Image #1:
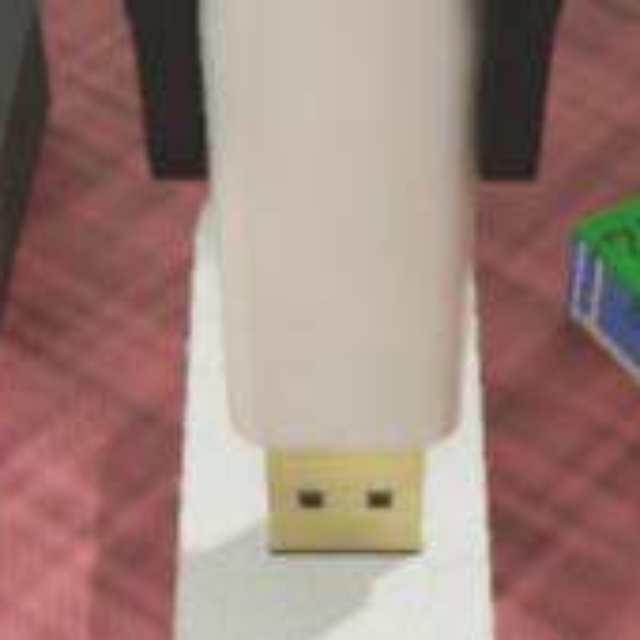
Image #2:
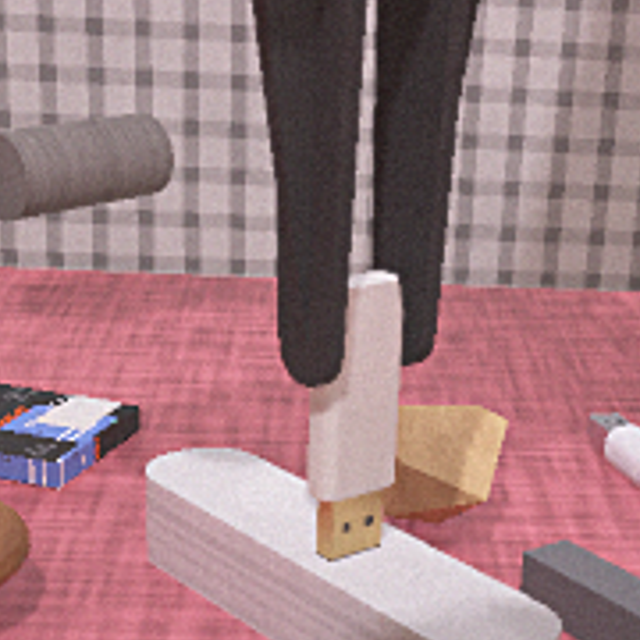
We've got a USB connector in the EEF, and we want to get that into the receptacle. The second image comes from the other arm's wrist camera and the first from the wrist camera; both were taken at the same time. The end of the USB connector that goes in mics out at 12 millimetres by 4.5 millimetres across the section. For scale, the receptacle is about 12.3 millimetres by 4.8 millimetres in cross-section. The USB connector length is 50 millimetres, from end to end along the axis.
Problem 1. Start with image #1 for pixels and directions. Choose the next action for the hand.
It's lined up and straight, so guide it straight in.
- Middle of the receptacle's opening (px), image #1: (345, 532)
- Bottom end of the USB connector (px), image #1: (345, 531)
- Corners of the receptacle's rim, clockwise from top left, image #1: (269, 510), (421, 510), (423, 555), (268, 555)
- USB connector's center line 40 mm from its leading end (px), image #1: (343, 67)
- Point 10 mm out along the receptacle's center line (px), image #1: (345, 437)
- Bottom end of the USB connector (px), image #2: (348, 548)
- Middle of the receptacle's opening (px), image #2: (348, 549)
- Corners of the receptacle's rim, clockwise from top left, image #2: (314, 553), (366, 536), (382, 545), (330, 562)
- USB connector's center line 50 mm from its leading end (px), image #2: (359, 281)
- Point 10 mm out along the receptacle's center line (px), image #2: (350, 498)
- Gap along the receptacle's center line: 0 mm
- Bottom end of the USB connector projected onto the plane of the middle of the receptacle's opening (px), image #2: (348, 549)
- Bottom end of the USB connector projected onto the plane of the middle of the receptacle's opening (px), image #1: (345, 532)
